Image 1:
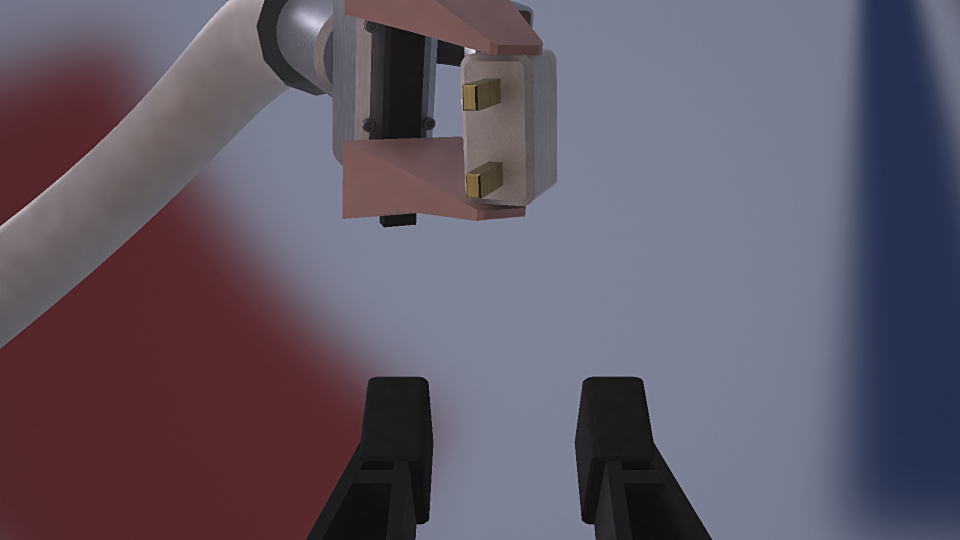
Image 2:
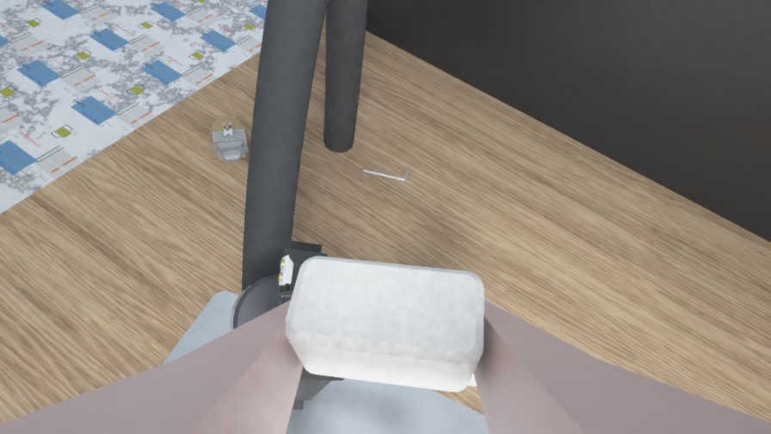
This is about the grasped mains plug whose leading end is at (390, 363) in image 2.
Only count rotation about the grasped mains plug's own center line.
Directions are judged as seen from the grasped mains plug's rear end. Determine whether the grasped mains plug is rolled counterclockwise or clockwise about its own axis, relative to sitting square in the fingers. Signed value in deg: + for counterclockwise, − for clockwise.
-7.5

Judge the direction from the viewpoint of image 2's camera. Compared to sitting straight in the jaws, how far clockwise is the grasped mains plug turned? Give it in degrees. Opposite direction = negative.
7.5

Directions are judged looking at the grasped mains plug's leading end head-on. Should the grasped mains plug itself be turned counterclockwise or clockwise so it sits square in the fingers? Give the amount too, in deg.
Clockwise, 7.5°

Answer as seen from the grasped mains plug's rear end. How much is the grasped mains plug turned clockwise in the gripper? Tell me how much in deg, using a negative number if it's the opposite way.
7.5
